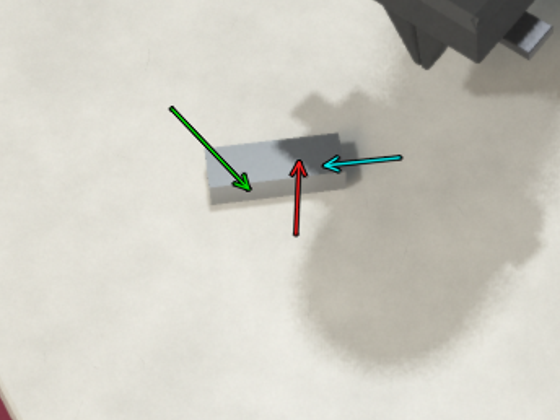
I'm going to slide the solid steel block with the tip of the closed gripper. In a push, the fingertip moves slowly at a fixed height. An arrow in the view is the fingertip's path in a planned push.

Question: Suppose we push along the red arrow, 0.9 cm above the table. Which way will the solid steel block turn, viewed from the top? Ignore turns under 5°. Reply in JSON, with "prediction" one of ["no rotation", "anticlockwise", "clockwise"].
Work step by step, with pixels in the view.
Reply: The push goes from [295, 234] to [299, 162].
In the view, it goes mostly up.
The center of mass is at [275, 168].
The push's line passes right of the center of mass.
Pushing up, right of the center of mass, turns it counterclockwise.
Answer: {"prediction": "anticlockwise"}
